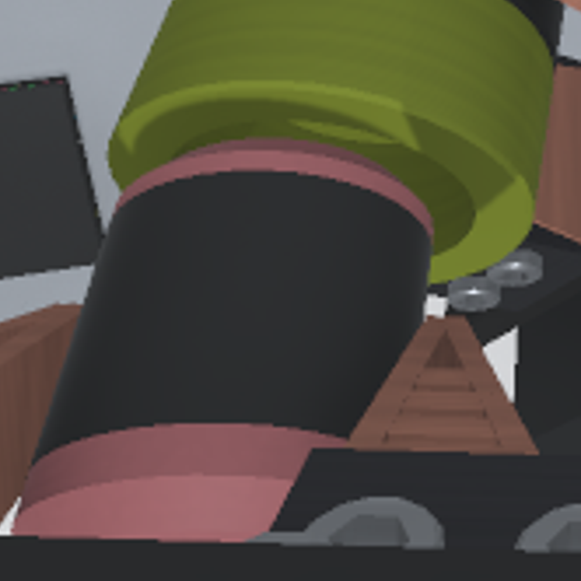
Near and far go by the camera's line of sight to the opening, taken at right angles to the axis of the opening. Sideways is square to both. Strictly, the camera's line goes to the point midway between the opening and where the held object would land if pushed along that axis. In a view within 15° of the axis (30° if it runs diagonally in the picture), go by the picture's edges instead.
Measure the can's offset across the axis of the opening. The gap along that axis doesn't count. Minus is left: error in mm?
-3 mm
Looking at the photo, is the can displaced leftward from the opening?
Yes
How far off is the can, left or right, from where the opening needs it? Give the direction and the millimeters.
3 mm left
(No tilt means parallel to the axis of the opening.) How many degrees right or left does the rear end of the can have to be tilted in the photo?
5.3° left.
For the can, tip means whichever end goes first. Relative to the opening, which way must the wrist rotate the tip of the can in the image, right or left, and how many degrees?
Right, 5.3 degrees
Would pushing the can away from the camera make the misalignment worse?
No
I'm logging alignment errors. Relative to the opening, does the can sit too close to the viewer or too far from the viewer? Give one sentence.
It sits too close to the viewer.
